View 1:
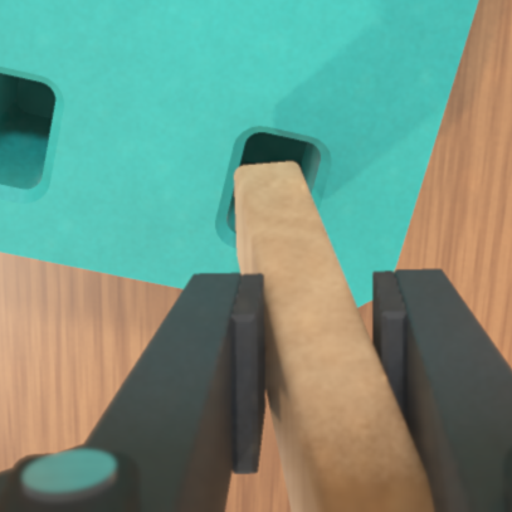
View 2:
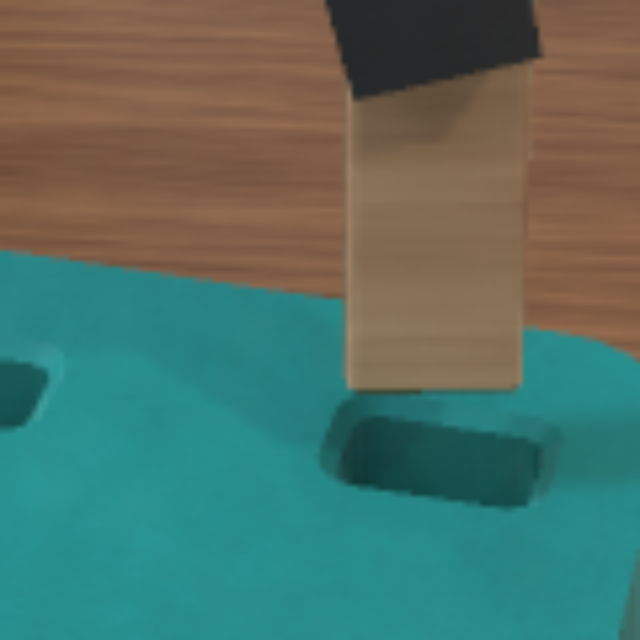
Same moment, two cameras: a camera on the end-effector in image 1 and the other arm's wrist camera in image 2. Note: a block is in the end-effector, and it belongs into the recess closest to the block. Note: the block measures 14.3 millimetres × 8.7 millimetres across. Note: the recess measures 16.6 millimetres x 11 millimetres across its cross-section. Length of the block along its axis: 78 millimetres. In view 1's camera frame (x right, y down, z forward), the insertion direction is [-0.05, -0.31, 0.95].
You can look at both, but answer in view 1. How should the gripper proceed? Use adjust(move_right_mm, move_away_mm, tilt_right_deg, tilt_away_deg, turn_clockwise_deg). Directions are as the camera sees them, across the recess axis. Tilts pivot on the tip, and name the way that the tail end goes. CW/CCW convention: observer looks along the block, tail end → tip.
adjust(0.5, 1.2, -10, 2, 14)
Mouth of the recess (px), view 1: (272, 193)
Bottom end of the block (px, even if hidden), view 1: (267, 211)
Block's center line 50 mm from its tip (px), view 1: (344, 465)
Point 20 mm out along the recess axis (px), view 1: (266, 265)
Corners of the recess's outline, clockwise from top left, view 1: (247, 132), (324, 149), (296, 251), (222, 236)
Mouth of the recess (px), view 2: (441, 448)
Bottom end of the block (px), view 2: (431, 374)
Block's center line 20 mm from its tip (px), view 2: (435, 140)
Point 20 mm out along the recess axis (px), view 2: (453, 243)
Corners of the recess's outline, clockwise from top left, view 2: (358, 398), (549, 426), (527, 501), (330, 471)
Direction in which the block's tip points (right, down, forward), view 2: [-0.04, 0.87, 0.48]
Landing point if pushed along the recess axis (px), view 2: (427, 451)
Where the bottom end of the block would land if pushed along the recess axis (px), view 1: (270, 185)
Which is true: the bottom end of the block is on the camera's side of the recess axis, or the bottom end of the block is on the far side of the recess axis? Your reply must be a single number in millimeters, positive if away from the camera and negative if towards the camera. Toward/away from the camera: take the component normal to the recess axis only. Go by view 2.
-0.5
